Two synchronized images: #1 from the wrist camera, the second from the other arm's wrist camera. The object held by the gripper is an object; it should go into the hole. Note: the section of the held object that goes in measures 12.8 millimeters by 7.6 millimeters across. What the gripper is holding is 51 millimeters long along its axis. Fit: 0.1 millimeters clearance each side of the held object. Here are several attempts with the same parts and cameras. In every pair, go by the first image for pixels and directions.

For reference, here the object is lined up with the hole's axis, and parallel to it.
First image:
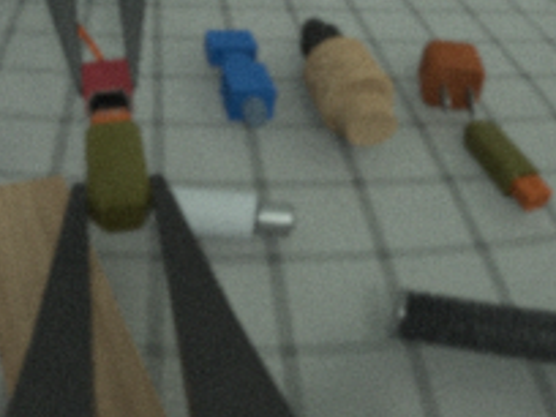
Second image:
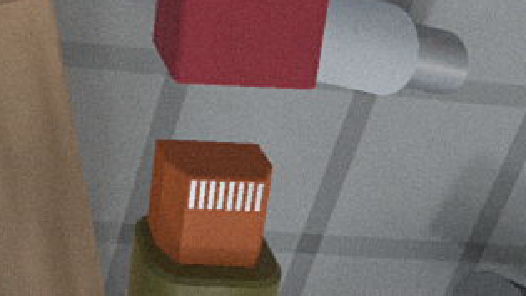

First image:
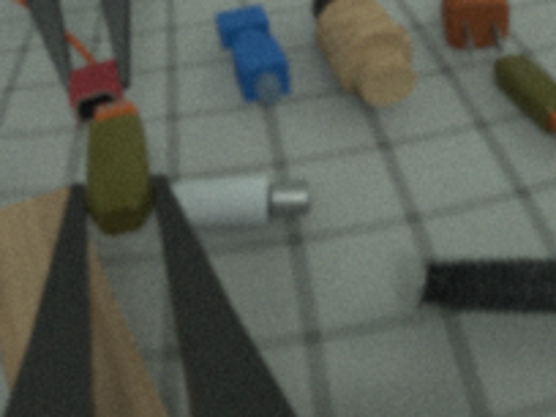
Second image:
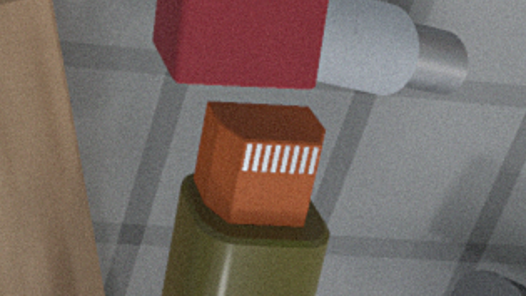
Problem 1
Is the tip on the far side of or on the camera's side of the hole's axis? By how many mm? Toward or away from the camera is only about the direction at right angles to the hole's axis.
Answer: 1.4 mm to the camera's side
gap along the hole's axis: 7.0 mm

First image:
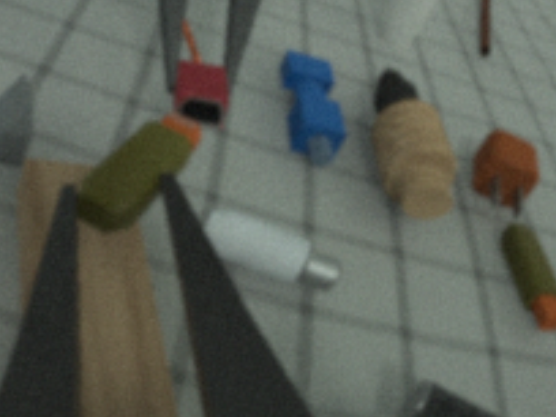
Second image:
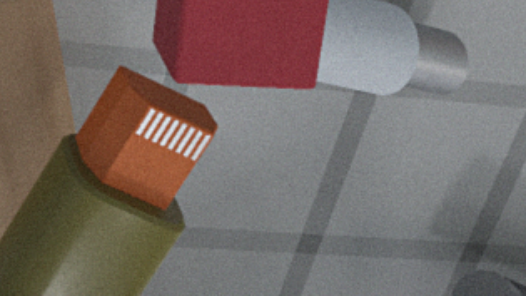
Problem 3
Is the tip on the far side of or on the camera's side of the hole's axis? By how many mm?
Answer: 1.5 mm to the far side
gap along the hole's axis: 6.3 mm
